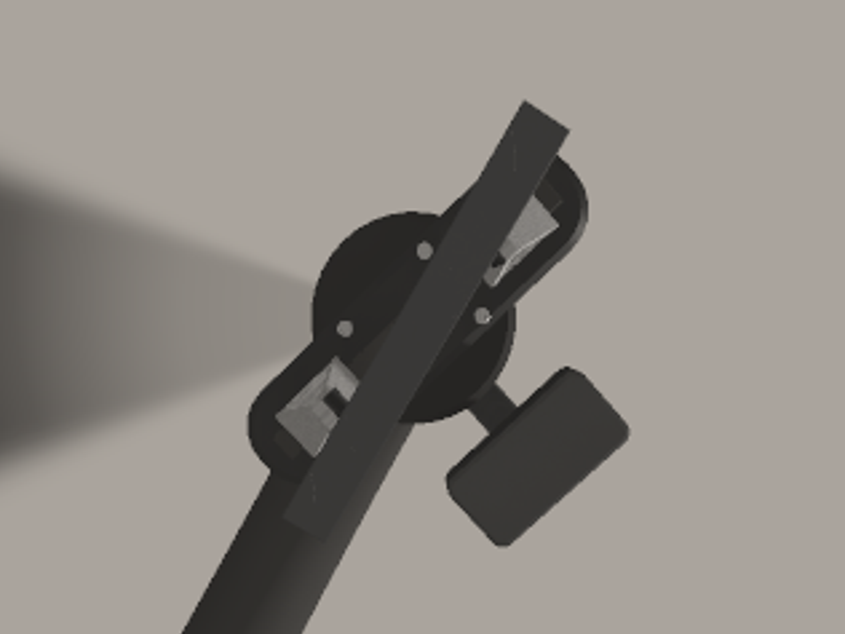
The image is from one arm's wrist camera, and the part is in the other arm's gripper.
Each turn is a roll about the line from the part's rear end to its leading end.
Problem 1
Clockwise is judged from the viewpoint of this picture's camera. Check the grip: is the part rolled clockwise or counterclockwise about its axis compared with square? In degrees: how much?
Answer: Counterclockwise, 16°

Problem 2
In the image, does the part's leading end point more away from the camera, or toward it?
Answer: Toward
